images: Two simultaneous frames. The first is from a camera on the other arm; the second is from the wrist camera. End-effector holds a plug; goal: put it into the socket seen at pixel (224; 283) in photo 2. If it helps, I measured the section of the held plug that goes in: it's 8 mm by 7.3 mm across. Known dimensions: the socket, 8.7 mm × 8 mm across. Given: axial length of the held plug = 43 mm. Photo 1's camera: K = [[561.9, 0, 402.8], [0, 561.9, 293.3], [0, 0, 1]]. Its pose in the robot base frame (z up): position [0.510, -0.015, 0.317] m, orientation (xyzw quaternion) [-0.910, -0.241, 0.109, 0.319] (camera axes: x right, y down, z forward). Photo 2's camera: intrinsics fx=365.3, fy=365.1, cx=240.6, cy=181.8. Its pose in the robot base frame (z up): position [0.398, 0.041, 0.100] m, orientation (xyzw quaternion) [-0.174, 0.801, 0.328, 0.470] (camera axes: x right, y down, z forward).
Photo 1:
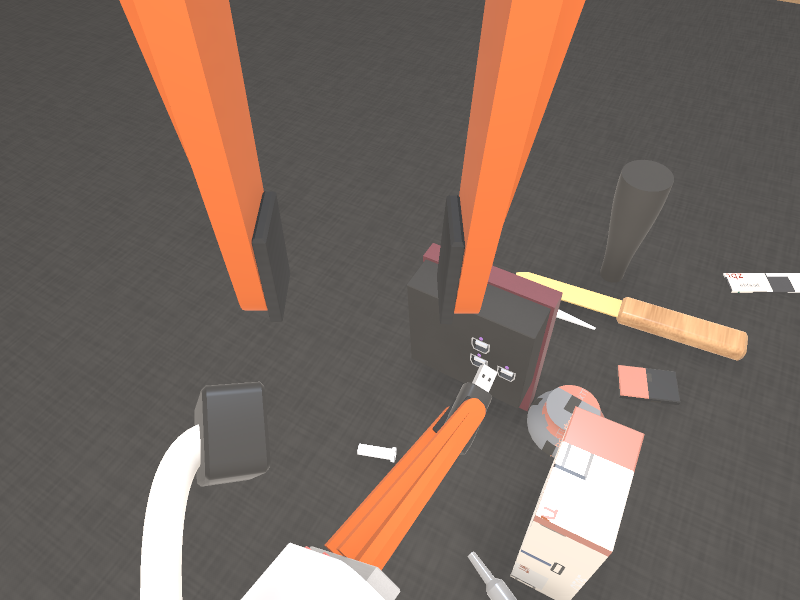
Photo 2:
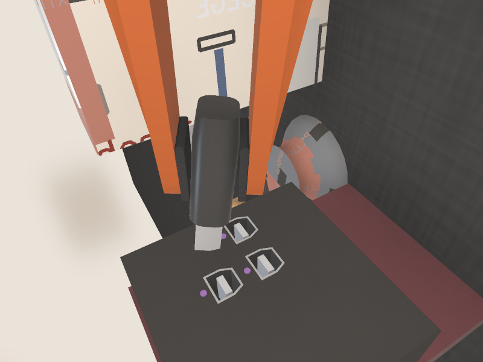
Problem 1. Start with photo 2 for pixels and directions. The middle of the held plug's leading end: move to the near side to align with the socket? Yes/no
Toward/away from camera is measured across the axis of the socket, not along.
Yes
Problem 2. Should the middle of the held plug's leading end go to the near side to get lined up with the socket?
Yes
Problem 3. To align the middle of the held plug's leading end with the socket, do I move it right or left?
Right
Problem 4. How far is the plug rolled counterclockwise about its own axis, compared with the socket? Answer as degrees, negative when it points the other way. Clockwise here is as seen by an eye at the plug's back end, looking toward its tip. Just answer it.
-29
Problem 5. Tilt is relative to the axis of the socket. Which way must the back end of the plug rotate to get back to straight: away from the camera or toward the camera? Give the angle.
Toward the camera, 6°
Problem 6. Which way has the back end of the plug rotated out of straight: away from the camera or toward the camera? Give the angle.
Away from the camera, 6°
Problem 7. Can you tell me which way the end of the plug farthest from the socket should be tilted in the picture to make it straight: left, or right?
Left
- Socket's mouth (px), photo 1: (480, 346)
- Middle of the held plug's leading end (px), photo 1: (487, 368)
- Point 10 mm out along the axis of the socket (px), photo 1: (471, 360)
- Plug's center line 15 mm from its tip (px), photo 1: (475, 395)
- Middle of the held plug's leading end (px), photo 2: (208, 241)
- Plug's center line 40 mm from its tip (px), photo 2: (217, 118)
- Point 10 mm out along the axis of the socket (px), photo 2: (221, 264)
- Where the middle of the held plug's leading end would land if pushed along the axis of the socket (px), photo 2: (211, 261)
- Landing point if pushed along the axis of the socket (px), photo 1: (496, 353)
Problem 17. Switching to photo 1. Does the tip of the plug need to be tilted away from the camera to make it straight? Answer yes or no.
yes
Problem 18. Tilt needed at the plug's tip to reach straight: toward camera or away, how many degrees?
Away, 10°
